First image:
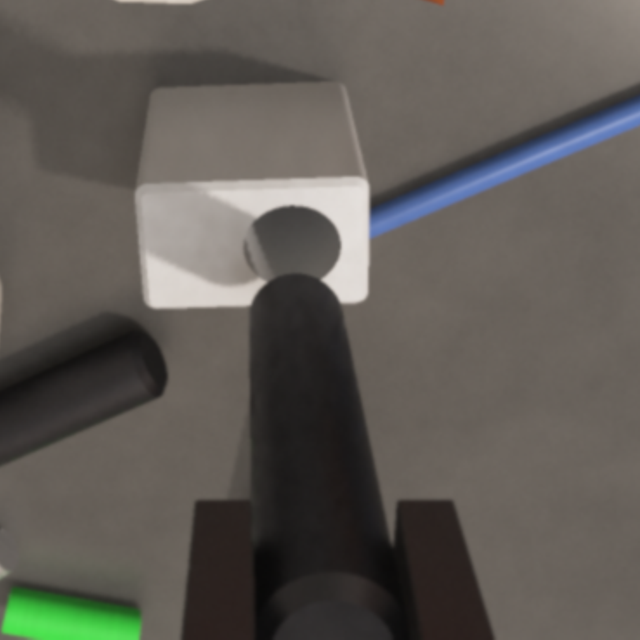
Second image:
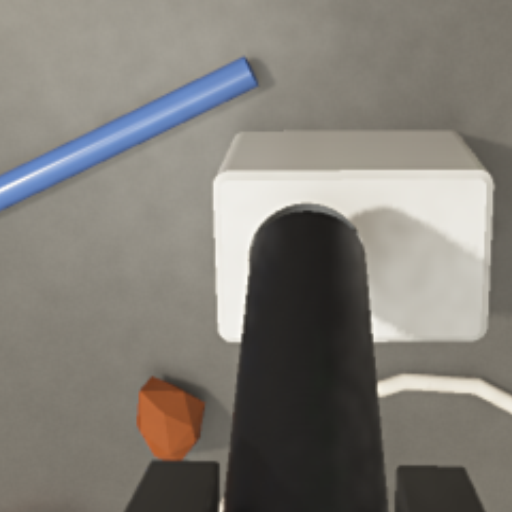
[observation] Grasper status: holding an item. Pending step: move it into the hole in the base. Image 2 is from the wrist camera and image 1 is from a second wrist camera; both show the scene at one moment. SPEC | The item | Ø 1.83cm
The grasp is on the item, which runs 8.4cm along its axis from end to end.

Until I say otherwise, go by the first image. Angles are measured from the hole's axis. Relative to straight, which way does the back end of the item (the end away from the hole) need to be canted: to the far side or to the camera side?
Far side
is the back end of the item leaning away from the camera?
no
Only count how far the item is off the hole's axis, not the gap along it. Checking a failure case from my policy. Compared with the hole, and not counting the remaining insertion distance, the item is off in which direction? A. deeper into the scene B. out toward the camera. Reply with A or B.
A
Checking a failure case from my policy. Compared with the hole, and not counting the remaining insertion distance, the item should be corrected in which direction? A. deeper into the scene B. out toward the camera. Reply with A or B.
B
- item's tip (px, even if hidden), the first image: [295, 312]
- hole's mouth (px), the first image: [292, 247]
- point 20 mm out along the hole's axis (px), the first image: [298, 309]
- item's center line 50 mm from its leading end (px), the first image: [312, 470]
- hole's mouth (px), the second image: [307, 260]
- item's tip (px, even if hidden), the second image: [308, 257]
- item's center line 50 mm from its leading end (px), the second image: [306, 448]
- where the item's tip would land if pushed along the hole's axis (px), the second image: [308, 234]
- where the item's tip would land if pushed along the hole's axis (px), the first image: [290, 265]
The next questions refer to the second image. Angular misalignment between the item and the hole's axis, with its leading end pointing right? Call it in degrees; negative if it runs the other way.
0
